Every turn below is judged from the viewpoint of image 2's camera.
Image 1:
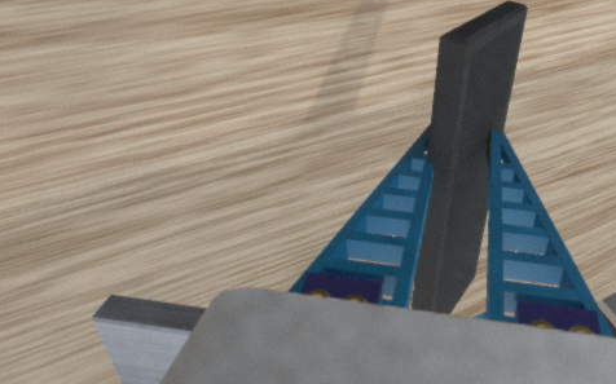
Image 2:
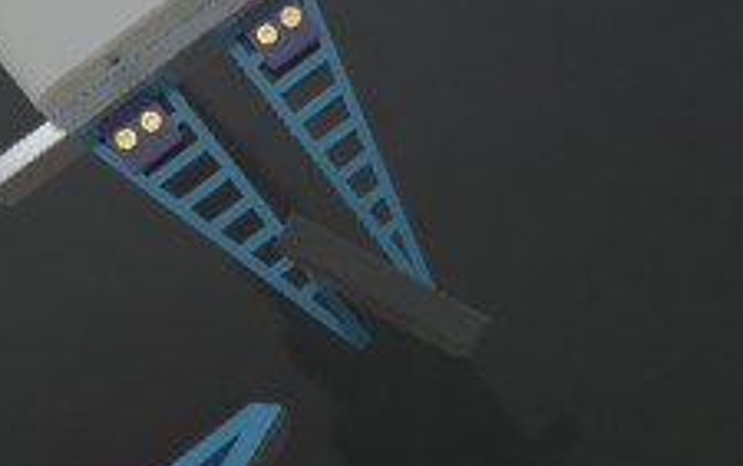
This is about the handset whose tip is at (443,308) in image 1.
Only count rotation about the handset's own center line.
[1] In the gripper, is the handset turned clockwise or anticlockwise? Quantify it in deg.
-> Anticlockwise, 24 degrees
